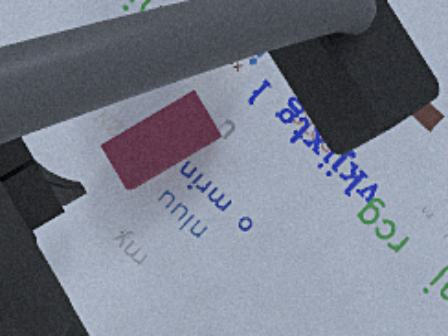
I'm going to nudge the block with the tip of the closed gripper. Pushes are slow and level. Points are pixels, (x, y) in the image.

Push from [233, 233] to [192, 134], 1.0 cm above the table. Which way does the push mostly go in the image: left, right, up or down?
up

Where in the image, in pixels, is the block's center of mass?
[163, 140]

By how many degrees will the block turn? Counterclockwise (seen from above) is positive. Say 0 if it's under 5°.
19
